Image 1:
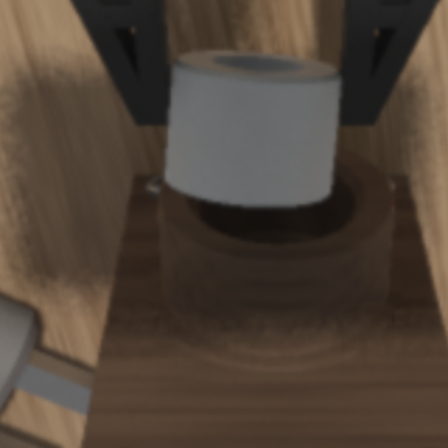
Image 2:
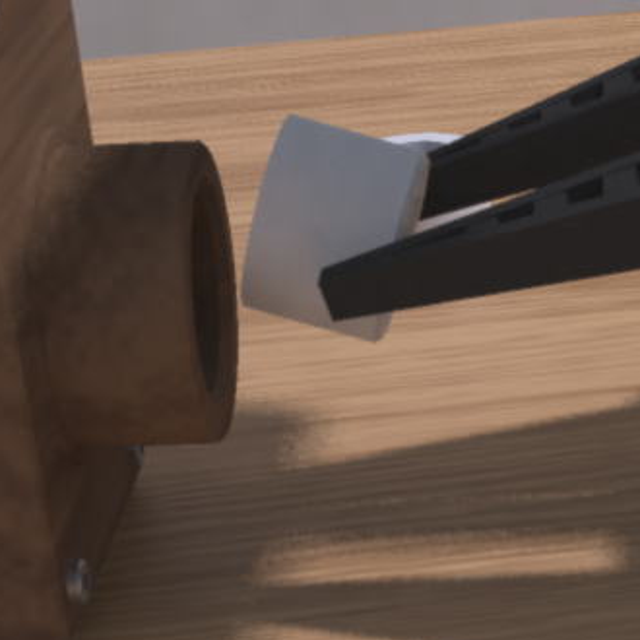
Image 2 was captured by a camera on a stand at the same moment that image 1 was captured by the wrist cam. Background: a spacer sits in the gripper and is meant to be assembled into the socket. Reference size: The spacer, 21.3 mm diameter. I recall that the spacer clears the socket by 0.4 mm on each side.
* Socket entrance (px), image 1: (275, 192)
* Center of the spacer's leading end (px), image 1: (248, 182)
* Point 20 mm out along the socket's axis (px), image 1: (277, 61)
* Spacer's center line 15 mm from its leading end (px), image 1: (257, 67)
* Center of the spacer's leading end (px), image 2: (267, 211)
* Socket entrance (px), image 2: (212, 293)
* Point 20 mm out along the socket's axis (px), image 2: (394, 286)
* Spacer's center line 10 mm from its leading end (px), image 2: (356, 236)
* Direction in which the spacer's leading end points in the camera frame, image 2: [-0.96, -0.26, -0.04]
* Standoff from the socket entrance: 6.5 mm
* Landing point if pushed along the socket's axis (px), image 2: (209, 213)
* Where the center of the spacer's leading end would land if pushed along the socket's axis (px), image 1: (248, 223)
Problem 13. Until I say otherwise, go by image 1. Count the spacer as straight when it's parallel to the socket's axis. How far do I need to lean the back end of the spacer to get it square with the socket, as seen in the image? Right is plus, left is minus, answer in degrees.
-4°
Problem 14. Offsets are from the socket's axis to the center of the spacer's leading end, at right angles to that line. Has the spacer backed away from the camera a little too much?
No
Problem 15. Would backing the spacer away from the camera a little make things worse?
No
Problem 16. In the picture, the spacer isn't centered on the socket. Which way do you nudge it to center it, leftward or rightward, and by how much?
Rightward, 3.7 mm
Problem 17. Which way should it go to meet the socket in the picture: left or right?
Right
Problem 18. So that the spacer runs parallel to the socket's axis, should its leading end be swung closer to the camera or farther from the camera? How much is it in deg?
Farther, 17 degrees
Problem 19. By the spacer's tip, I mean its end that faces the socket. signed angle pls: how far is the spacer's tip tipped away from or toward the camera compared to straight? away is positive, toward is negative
-17°
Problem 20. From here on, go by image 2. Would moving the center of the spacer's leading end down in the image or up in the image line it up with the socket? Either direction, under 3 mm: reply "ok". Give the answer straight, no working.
Down
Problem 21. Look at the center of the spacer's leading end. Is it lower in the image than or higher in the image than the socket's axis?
Higher
